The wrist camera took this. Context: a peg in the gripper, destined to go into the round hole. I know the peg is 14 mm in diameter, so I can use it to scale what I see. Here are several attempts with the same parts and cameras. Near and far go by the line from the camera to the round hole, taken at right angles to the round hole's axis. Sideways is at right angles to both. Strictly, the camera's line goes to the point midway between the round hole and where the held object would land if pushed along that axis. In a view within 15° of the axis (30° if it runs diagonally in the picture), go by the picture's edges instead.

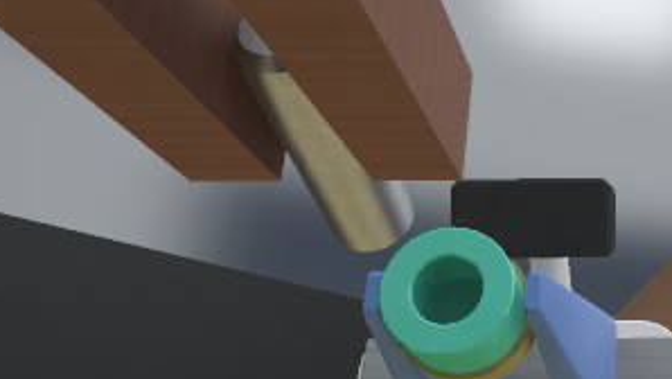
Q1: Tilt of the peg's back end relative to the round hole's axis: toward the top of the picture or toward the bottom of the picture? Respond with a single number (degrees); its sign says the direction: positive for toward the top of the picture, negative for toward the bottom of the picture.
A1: 11.7

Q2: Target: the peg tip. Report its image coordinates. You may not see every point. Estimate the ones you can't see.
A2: (375, 222)

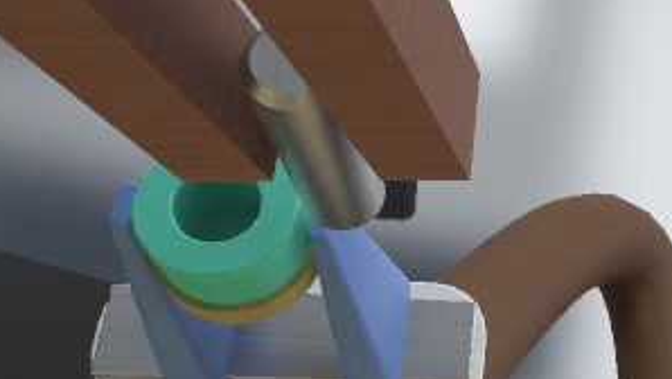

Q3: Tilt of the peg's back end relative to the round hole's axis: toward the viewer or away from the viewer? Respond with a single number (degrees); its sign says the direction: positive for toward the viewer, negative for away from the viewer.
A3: 0.7

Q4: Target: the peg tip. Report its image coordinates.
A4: (345, 197)

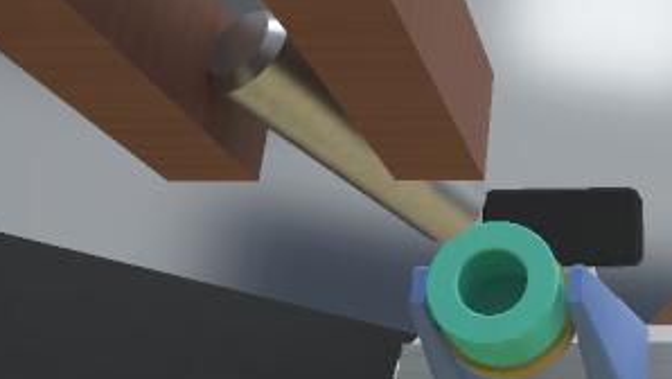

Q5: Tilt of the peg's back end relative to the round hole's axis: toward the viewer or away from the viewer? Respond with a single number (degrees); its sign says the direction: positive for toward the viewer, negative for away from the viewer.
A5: -19.5

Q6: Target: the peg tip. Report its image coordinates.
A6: (458, 210)

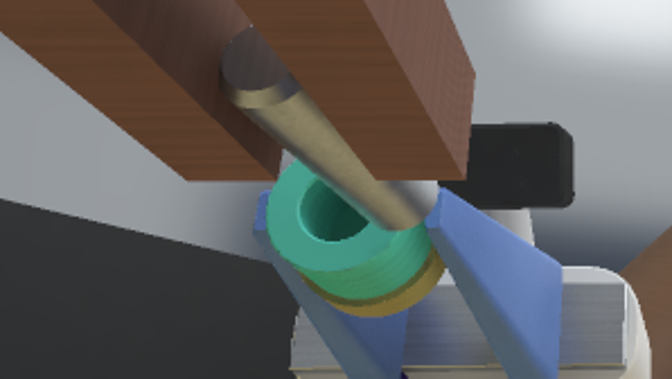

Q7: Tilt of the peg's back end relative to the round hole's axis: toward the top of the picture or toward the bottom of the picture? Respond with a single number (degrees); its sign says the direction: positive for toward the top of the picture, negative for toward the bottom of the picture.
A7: 0.2

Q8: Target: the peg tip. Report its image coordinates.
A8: (403, 198)
